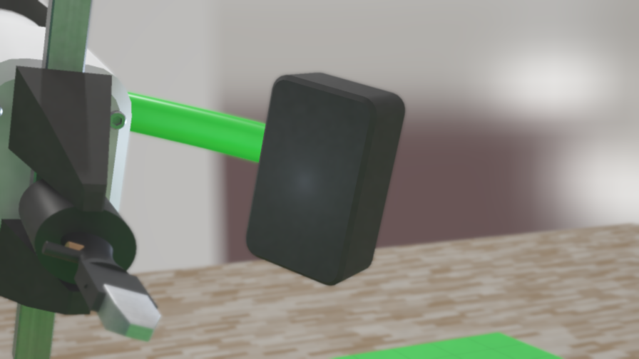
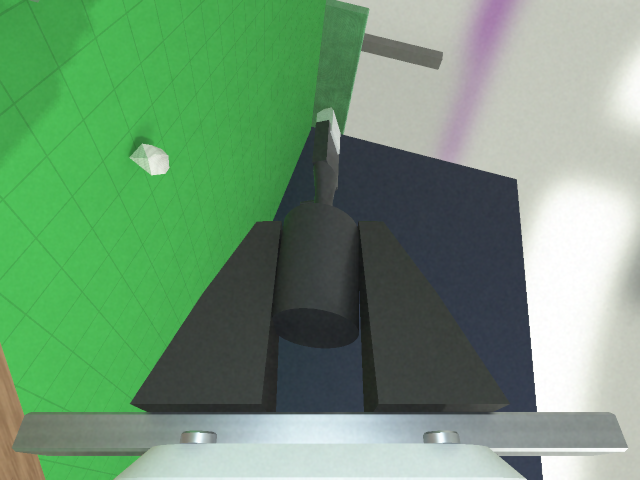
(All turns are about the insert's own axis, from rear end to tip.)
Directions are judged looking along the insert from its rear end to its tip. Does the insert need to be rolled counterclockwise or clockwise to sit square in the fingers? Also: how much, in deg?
Clockwise, 16°
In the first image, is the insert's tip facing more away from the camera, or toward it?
Toward
